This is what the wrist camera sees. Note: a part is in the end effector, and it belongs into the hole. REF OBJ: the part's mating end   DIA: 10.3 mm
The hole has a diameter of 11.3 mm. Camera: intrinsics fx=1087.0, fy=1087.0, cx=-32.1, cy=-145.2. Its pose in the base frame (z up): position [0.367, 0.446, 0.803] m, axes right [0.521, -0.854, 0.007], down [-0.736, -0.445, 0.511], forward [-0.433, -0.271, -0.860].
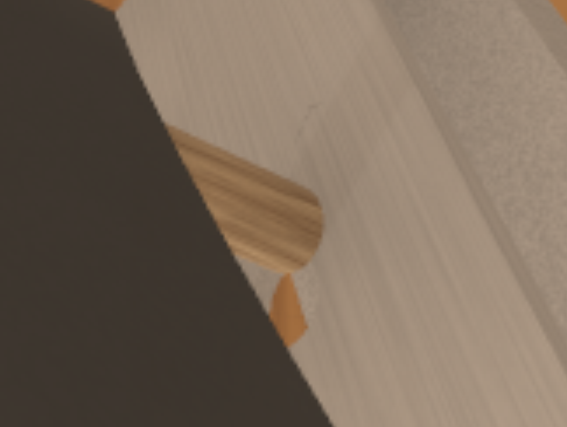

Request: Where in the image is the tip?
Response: (289, 228)

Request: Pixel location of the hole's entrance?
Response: (282, 298)

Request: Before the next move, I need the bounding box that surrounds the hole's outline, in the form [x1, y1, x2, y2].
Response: [249, 248, 317, 349]

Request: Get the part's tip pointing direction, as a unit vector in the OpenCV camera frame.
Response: [0.83, 0.44, 0.35]

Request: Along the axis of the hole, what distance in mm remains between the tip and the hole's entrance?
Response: 1 mm

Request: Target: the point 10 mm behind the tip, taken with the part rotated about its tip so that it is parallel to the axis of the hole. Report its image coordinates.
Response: (222, 198)

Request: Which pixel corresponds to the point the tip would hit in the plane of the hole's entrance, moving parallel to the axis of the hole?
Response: (293, 230)

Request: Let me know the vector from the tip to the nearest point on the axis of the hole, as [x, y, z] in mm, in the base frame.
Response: [-4.5, 0.0, 6.3]

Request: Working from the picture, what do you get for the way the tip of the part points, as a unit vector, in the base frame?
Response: [-0.05, -1.00, -0.07]

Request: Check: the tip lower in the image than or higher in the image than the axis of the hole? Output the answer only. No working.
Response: higher

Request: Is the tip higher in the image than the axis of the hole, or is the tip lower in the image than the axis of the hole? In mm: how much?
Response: 7 mm higher

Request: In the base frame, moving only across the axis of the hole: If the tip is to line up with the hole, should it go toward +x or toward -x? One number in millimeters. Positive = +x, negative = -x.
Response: -5

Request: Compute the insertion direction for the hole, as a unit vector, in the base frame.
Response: [0.00, -1.00, 0.00]

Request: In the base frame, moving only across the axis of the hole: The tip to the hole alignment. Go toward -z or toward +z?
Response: +z

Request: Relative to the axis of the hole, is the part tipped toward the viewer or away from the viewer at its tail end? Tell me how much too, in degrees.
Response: 5° toward

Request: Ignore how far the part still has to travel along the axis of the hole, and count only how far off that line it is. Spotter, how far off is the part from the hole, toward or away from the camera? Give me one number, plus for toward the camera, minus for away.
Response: -2 mm

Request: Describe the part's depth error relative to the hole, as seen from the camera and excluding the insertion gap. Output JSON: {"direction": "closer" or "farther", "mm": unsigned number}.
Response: {"direction": "farther", "mm": 2}
